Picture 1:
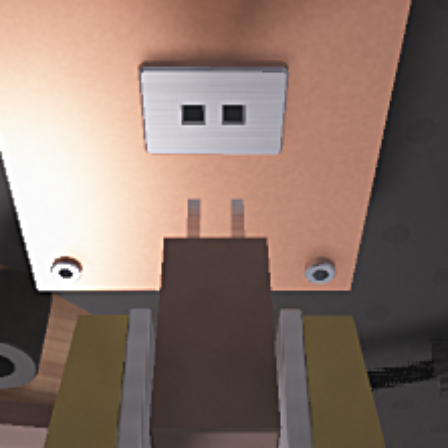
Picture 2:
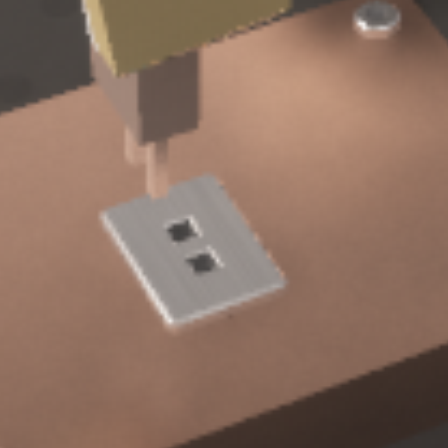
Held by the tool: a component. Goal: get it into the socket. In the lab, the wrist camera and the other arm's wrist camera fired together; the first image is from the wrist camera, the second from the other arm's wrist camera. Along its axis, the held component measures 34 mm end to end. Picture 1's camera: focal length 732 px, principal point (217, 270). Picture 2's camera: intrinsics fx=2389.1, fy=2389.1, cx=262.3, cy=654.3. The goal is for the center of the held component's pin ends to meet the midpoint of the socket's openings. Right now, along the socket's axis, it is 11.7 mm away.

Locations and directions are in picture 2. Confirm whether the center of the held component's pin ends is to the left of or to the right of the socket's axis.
Left
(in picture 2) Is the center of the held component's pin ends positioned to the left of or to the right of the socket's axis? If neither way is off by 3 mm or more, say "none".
Left
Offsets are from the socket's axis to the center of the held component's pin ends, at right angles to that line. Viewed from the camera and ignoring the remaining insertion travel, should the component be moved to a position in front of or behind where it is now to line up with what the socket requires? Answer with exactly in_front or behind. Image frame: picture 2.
behind
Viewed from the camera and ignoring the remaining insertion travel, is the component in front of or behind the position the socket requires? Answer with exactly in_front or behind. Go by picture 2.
in_front
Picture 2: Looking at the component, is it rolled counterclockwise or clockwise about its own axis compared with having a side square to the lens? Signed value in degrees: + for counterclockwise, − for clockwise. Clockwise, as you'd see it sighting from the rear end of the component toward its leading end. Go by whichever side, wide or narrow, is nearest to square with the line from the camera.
23
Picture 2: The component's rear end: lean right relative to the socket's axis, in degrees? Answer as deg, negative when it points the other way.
3
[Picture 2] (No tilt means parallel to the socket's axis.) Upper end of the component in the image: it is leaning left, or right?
right
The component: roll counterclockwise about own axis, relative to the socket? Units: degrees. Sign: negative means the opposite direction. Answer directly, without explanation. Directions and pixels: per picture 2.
0
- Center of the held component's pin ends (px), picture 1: (215, 203)
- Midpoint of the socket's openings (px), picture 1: (213, 114)
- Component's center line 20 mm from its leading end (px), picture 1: (215, 330)
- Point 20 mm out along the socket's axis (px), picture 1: (212, 225)
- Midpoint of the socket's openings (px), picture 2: (192, 244)
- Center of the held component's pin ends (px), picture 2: (146, 176)
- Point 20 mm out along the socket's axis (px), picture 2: (182, 94)
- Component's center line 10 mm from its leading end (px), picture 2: (145, 95)
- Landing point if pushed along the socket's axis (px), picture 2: (153, 261)
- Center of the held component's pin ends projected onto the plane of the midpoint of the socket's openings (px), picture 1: (216, 143)
